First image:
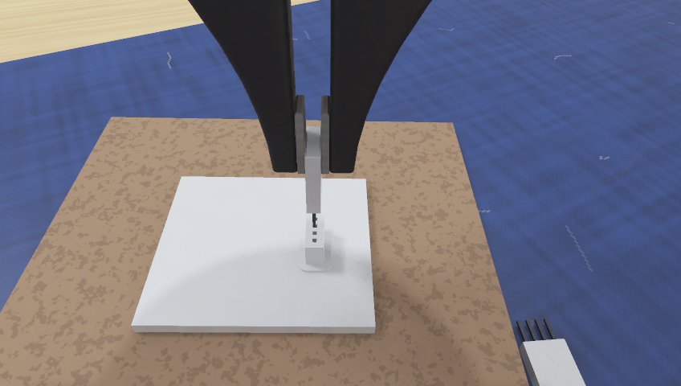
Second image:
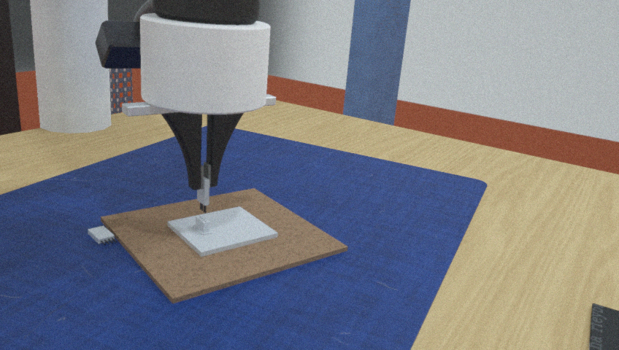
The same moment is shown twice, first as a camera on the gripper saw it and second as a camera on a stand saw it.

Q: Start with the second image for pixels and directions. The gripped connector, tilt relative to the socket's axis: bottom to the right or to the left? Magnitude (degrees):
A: 0°
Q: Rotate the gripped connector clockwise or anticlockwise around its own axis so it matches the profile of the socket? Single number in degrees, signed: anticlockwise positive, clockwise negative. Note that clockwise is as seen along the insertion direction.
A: 0
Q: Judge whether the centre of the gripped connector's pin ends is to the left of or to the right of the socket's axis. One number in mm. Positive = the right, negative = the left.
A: 0.0
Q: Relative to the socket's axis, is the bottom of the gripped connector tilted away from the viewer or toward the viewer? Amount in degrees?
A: 0°
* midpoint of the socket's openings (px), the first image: [314, 229]
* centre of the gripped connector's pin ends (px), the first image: [314, 214]
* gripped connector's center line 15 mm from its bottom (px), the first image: [314, 173]
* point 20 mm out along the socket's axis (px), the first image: [313, 176]
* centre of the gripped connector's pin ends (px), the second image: [203, 211]
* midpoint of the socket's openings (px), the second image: [202, 219]
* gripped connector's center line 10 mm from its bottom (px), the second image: [203, 198]
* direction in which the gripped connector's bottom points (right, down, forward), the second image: [-0.07, 0.94, 0.33]
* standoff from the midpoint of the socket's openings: 6.1 mm
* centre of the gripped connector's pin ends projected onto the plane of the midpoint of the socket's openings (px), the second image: [202, 219]
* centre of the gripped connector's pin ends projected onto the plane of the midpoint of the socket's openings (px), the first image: [314, 229]
